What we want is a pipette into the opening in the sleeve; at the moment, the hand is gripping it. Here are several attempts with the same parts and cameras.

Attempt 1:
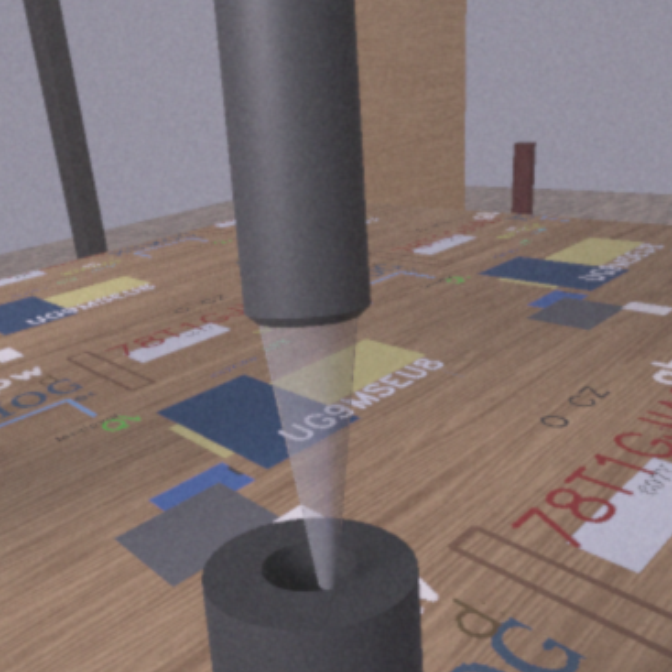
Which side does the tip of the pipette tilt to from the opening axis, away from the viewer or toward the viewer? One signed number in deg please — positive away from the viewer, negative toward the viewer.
0

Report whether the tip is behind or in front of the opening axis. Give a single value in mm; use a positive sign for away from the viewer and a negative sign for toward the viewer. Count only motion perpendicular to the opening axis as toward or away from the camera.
-4
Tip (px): (328, 584)
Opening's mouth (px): (308, 565)

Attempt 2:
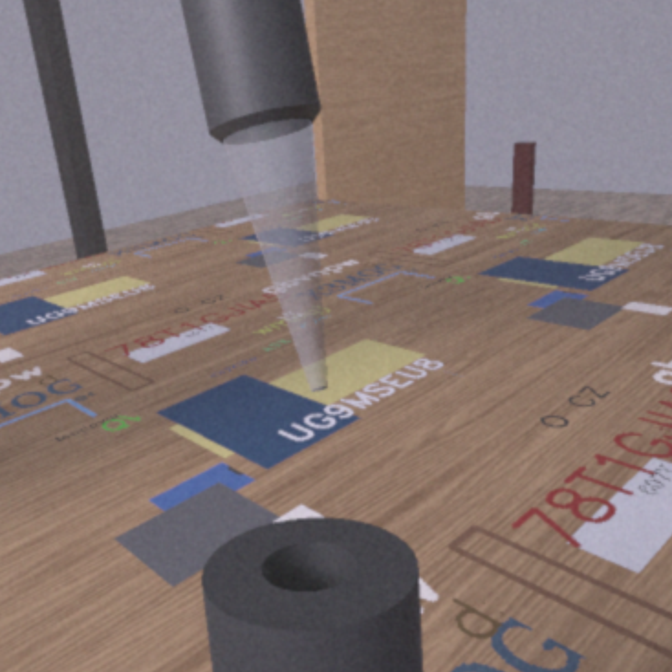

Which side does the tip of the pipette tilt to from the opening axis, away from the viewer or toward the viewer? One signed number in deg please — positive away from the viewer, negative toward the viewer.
-4

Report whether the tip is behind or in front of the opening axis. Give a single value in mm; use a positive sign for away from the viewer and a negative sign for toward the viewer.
5
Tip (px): (319, 389)
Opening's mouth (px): (308, 565)
